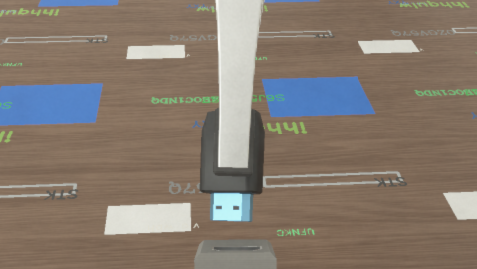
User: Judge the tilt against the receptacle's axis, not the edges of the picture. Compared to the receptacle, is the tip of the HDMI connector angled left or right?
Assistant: Left.
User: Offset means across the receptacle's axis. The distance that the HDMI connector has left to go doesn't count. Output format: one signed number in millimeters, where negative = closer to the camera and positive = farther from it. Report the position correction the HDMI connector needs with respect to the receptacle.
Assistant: -6.1
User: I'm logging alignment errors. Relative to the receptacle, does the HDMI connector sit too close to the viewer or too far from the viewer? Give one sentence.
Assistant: It sits too far from the viewer.
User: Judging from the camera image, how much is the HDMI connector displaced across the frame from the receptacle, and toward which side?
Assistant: 2.2 mm toward the left
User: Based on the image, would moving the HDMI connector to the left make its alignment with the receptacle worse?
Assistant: Yes
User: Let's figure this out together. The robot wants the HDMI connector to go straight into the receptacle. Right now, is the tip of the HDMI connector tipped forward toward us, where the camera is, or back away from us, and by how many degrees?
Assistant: Forward toward us, 10 degrees.
